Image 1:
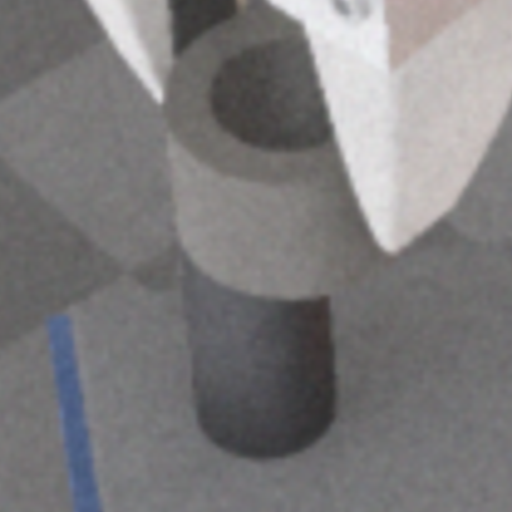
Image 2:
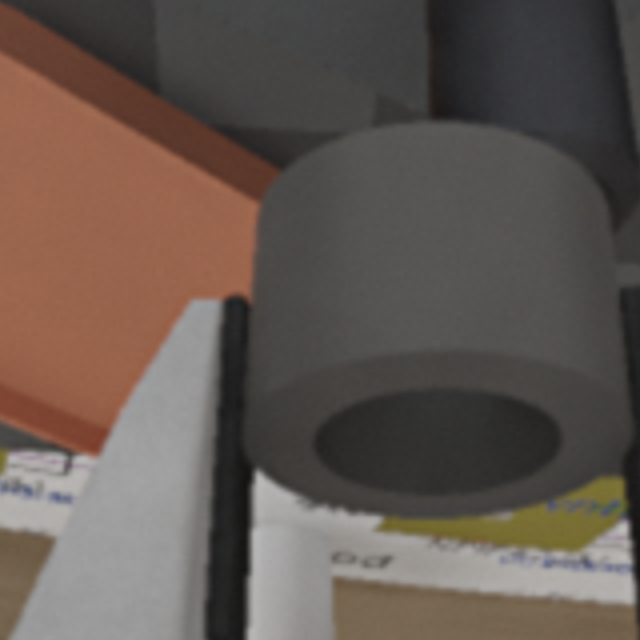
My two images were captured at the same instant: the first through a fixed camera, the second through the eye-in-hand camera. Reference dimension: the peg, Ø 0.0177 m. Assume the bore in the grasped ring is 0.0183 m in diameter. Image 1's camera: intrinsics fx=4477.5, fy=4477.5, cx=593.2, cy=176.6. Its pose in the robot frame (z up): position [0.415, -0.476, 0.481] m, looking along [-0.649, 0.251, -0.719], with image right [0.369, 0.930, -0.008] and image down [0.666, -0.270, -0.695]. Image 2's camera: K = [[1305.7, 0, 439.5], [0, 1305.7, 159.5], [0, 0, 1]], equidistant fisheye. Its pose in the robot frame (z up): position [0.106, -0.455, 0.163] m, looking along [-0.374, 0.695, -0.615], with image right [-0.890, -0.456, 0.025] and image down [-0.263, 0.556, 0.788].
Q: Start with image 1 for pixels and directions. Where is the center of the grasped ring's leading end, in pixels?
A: (298, 210)

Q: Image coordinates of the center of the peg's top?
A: (246, 181)

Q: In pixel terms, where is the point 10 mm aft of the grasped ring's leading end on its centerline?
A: (293, 150)

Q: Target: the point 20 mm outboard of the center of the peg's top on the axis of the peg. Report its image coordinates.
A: (235, 60)

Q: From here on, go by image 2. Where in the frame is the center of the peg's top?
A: (539, 218)

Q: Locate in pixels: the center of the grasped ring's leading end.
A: (432, 232)

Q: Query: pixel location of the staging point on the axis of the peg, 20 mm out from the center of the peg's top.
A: (557, 437)

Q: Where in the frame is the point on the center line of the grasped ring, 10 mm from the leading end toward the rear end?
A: (435, 338)

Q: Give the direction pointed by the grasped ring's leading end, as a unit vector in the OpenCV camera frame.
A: [-0.03, -0.79, 0.61]

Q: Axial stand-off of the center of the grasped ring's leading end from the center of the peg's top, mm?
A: 1 mm

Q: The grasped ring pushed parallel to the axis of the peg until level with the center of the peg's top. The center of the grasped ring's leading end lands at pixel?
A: (432, 218)

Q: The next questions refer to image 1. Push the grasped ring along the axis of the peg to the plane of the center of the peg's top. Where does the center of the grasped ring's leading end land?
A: (298, 218)

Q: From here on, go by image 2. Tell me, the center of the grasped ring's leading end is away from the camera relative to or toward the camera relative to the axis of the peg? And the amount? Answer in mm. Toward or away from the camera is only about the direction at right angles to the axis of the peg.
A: Toward, 1 mm

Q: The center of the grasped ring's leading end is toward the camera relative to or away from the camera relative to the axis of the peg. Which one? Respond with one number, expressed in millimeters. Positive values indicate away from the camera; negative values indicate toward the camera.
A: -1

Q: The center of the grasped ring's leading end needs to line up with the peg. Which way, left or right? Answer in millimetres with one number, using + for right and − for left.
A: 9

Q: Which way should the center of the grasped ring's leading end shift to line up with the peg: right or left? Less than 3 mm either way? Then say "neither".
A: Right

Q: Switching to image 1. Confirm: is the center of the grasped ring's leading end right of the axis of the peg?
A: Yes

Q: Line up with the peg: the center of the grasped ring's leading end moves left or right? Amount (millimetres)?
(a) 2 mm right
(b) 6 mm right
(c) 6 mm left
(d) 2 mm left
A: c
